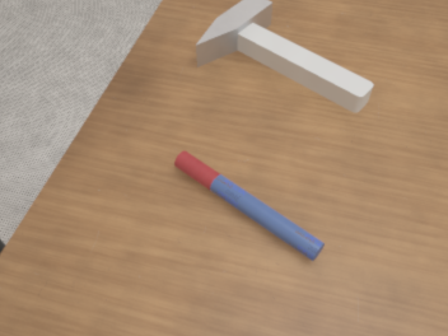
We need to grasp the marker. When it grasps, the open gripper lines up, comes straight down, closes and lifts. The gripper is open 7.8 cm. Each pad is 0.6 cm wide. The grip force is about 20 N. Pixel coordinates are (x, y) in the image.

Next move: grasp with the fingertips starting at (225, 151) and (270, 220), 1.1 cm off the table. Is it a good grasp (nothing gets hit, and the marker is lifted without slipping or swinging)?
No.
